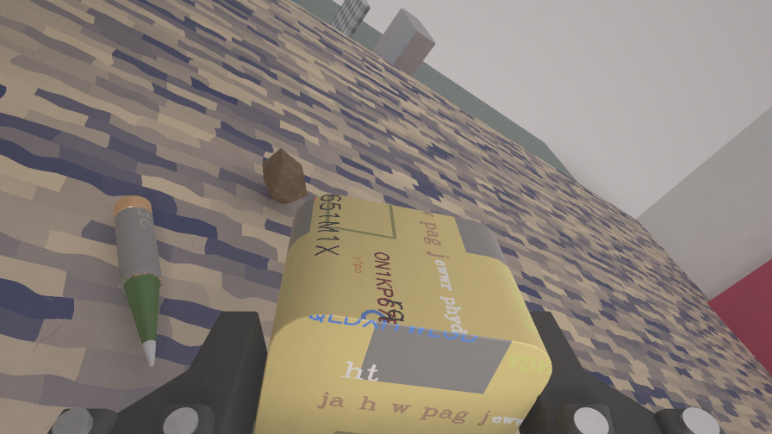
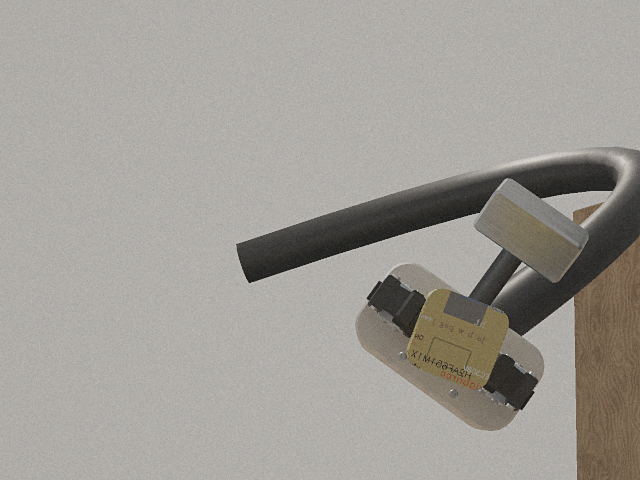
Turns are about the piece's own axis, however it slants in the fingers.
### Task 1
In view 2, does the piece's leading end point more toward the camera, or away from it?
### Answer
toward

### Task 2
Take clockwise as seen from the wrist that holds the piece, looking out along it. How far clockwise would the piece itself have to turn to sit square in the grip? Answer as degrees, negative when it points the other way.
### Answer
-14

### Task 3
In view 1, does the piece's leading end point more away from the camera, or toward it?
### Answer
away

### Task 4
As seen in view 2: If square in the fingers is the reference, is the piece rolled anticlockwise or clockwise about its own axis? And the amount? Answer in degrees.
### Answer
14° anticlockwise
